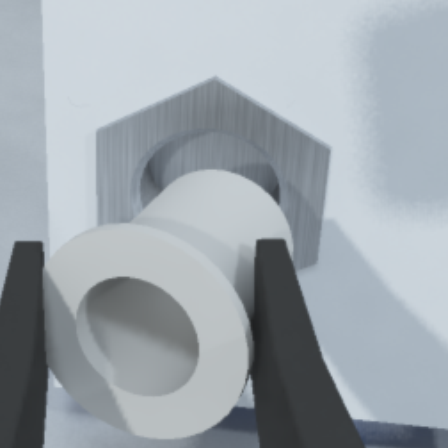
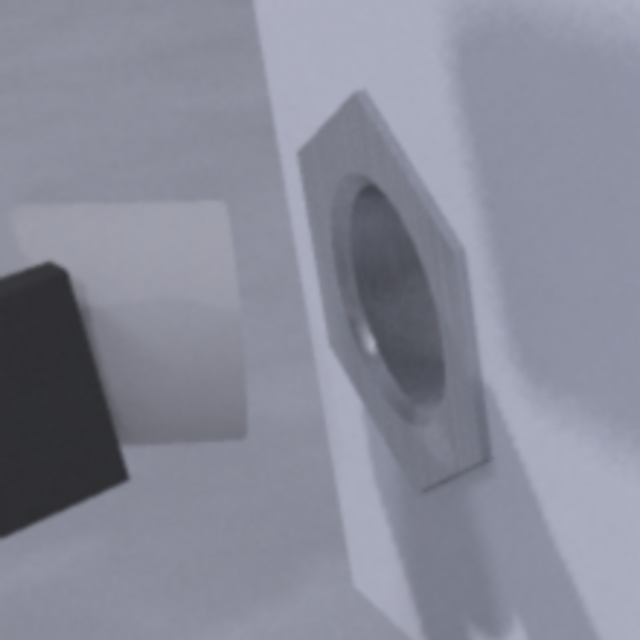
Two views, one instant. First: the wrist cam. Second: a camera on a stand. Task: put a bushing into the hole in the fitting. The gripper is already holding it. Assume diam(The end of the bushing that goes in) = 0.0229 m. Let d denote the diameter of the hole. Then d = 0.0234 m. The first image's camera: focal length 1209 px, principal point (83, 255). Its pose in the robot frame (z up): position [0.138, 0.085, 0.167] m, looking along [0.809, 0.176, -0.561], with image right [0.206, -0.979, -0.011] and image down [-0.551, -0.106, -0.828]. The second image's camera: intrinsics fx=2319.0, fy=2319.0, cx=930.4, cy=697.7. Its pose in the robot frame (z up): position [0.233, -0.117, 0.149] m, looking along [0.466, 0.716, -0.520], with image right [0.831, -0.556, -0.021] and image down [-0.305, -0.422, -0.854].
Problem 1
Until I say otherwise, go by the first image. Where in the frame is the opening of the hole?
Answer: (208, 199)
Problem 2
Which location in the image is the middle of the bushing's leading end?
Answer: (220, 240)
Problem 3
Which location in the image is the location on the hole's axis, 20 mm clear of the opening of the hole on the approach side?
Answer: (196, 267)
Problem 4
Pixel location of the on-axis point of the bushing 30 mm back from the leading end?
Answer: (141, 331)
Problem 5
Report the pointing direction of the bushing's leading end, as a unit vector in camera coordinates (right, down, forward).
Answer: [0.44, -0.41, 0.80]
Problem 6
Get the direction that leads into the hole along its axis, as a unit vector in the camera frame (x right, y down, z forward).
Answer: [0.17, -0.55, 0.81]
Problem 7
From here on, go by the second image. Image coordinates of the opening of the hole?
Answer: (386, 302)
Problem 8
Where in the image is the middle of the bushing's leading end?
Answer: (233, 321)
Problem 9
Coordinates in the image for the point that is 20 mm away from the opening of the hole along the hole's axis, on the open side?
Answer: (196, 350)
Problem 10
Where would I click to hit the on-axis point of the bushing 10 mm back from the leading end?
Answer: (125, 325)
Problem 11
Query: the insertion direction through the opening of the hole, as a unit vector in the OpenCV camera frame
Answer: [0.81, -0.32, 0.49]
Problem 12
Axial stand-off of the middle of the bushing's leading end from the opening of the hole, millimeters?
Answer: 16.9 mm
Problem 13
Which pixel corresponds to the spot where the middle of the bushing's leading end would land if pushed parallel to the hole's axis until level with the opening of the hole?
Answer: (394, 281)
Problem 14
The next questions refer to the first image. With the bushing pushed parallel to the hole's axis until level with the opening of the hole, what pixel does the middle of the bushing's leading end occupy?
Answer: (228, 183)
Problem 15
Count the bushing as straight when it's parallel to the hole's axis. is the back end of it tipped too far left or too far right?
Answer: left
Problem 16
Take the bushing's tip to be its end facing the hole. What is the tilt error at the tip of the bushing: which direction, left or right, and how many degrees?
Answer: Right, 16.5°
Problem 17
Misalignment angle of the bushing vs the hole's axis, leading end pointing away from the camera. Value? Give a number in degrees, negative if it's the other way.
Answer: 5.2
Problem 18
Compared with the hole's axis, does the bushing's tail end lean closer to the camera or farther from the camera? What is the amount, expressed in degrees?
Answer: Closer, 5.2 degrees
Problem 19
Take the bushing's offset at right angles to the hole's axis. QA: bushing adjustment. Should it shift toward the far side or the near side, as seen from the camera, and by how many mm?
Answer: Far side, 3.5 mm
